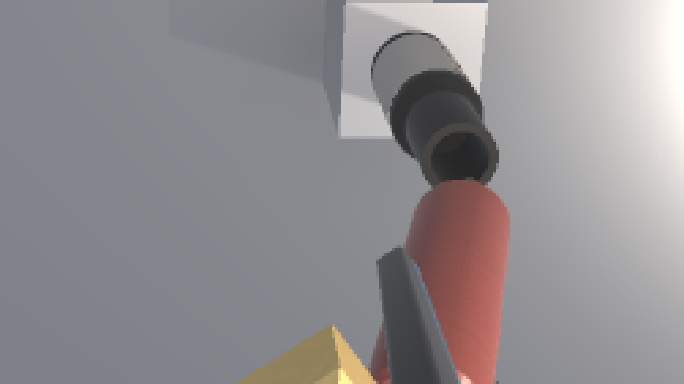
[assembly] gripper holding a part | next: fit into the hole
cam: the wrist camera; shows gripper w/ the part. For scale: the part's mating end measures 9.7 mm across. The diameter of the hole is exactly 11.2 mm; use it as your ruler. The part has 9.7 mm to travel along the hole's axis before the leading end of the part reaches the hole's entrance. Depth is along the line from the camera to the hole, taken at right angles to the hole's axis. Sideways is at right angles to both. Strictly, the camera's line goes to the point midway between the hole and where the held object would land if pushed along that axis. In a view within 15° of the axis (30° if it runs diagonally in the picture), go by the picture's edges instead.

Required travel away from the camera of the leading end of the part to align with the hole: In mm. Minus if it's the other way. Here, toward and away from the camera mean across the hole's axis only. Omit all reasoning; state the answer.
-0.7
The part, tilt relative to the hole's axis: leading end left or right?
Right
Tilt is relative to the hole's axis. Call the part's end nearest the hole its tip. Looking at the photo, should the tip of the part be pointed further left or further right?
It should be pointed further left.
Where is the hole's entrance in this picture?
[459, 159]
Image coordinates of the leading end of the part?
[469, 181]
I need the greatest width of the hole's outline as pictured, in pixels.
60 px
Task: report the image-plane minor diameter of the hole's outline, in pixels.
54 px
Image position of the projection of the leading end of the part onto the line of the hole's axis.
[469, 177]
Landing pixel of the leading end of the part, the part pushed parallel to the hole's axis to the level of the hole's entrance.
[460, 163]
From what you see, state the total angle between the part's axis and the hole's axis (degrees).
14 degrees
